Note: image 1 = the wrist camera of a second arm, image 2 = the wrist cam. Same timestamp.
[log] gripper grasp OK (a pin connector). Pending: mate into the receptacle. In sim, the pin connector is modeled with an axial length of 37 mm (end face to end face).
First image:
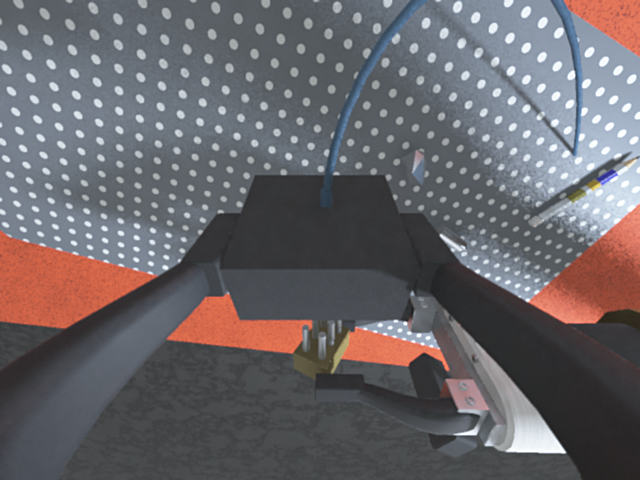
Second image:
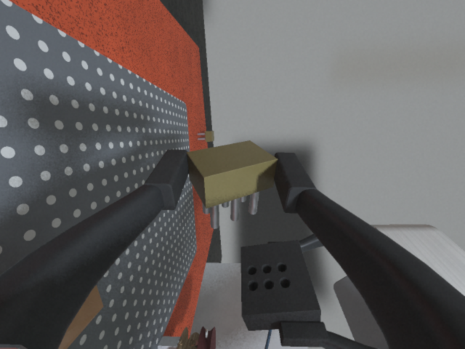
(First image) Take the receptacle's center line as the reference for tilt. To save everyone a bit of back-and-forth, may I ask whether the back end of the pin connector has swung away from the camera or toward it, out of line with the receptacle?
Toward
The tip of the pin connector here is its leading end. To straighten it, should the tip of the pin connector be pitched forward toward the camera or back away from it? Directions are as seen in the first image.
The tip should be pitched forward toward the camera.
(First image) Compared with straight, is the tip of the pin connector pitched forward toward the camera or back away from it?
The tip is pitched back away from the camera.
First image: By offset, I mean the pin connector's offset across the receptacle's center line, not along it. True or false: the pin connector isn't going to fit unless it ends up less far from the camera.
True
